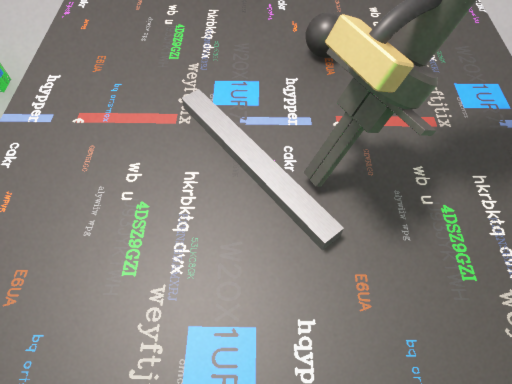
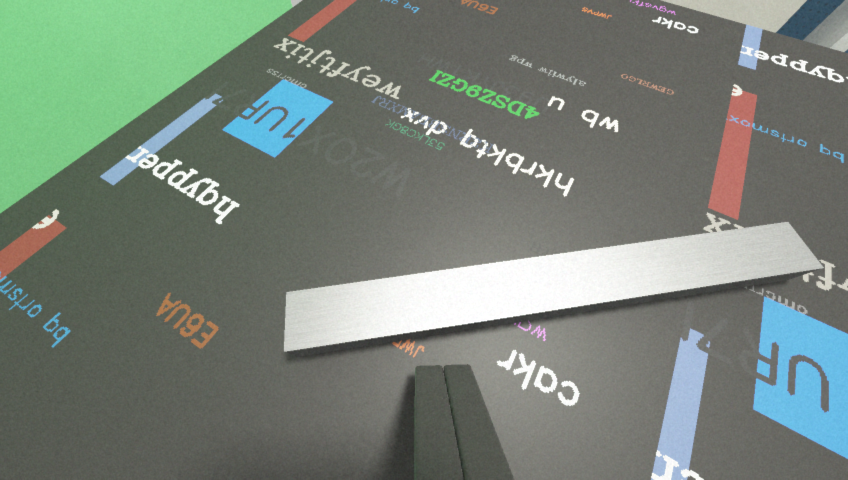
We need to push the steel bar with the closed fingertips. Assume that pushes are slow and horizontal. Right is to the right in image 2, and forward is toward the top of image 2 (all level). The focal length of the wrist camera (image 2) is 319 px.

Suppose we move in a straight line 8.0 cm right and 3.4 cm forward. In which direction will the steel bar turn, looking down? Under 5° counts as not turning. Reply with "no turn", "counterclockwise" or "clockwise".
no turn

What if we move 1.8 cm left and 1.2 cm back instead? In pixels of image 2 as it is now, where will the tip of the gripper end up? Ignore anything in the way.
(396, 410)

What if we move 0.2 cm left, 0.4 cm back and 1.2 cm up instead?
(439, 386)
